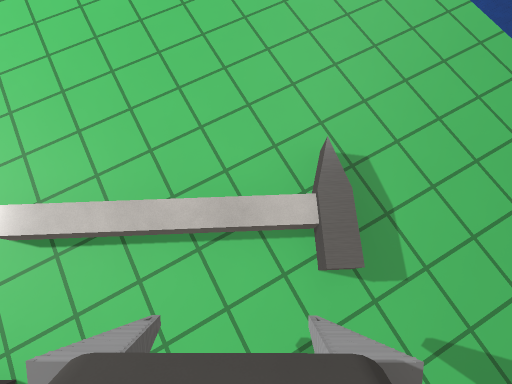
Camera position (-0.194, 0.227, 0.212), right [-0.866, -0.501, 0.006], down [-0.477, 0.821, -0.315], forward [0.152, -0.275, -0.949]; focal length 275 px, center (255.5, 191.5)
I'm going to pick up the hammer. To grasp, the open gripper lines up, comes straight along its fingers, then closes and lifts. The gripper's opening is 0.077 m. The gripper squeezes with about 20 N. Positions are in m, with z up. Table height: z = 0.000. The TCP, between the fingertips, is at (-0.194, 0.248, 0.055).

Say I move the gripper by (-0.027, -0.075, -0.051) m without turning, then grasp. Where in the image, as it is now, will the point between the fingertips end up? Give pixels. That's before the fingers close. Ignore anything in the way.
(321, 237)

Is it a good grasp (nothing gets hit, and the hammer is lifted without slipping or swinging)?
Yes.

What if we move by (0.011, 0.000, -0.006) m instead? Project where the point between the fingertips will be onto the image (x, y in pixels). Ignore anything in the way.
(218, 307)

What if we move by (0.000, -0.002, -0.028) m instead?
(239, 312)

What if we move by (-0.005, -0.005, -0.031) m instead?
(249, 311)

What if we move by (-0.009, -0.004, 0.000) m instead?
(253, 322)

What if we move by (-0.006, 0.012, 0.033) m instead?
(225, 368)
